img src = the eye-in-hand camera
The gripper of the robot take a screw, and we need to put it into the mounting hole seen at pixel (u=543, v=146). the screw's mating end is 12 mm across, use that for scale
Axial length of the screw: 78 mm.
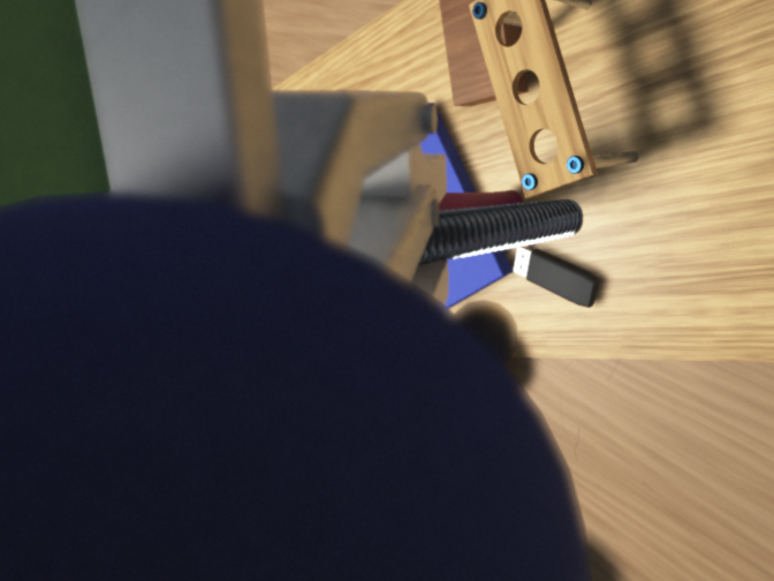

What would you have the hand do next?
Swing the screw's tail end 4 degrees down in the image, pivoting on its tip. Move the screw 25.6 mm up in the image and 24.1 mm away from the camera. Then slide it straight in.
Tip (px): (568,217)
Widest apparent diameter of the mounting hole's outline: 35 px
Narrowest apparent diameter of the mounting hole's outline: 28 px
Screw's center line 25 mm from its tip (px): (517,224)
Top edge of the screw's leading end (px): (566,199)
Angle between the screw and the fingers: 40 degrees
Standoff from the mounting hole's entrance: 26.1 mm
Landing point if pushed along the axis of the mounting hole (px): (608,206)
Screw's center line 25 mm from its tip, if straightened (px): (520,230)
